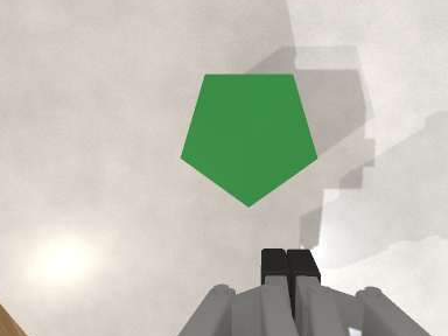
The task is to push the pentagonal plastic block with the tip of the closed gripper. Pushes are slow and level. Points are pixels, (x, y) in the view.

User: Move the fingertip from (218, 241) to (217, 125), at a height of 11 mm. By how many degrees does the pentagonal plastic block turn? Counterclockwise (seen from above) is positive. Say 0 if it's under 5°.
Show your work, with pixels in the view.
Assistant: In the view, it goes mostly up.
The center of mass is at (250, 136).
The push's line passes left of the center of mass.
Pushing up, left of the center of mass, turns it clockwise.
Answer: -31
